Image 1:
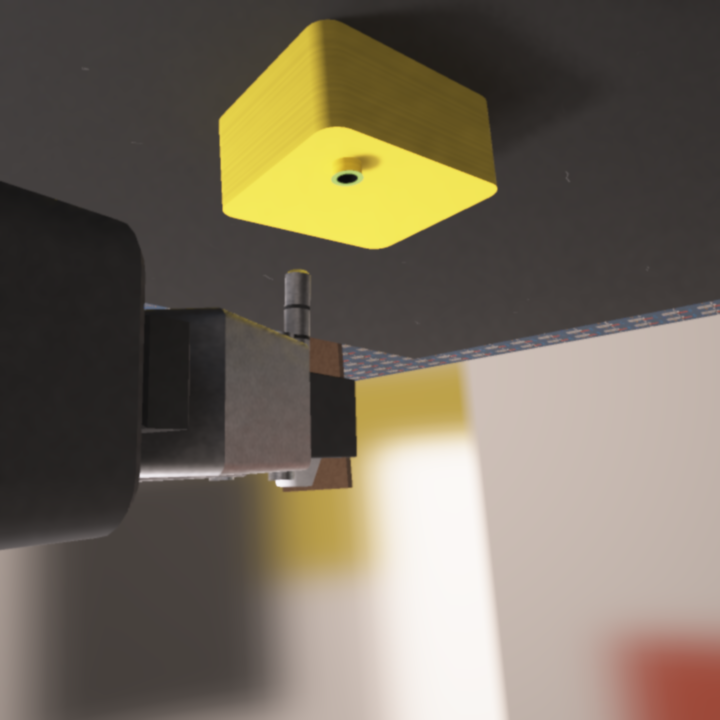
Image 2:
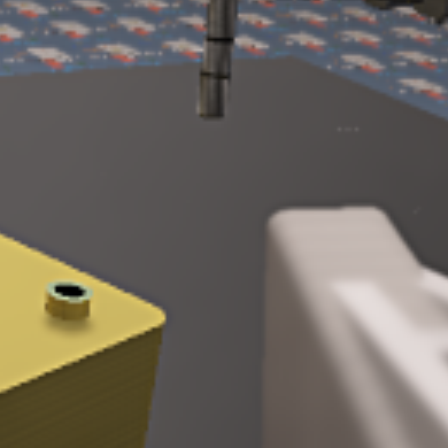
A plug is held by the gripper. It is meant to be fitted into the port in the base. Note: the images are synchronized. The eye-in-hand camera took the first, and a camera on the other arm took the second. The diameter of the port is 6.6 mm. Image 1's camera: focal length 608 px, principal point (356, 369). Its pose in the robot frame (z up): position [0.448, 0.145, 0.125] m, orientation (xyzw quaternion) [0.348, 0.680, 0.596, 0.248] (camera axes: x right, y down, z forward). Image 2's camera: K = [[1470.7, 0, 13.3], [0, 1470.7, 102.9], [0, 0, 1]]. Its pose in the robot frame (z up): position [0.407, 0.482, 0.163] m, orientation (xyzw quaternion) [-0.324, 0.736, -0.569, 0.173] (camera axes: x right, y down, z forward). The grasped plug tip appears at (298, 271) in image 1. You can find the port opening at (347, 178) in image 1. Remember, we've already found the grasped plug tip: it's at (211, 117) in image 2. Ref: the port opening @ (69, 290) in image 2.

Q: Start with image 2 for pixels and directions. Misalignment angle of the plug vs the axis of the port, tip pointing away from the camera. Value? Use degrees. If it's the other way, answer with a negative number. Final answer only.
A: -4

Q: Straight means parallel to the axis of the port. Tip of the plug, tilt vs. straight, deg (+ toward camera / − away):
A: 4°

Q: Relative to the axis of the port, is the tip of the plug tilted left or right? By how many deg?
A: 3° right

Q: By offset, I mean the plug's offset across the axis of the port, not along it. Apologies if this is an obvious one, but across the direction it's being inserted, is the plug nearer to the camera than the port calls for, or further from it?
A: further

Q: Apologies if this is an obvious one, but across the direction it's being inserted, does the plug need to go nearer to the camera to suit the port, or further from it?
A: nearer
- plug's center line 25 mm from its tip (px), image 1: (296, 370)
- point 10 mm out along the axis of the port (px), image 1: (349, 209)
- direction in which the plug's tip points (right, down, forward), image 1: [0.00, -0.99, 0.12]
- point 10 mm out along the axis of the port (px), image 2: (75, 246)
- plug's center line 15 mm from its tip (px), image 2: (218, 47)
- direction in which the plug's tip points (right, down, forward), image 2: [-0.07, 0.97, 0.21]
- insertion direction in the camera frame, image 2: [-0.11, 0.95, 0.29]
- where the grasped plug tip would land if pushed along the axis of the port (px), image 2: (185, 277)
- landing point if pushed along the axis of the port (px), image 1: (289, 137)

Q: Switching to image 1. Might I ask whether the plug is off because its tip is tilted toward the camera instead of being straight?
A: Yes

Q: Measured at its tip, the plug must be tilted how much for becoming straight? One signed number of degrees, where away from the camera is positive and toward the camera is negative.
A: +3°

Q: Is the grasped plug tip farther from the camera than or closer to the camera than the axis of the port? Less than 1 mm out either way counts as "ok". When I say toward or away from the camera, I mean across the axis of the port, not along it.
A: closer

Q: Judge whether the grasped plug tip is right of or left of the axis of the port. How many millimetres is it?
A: 15.4 mm left
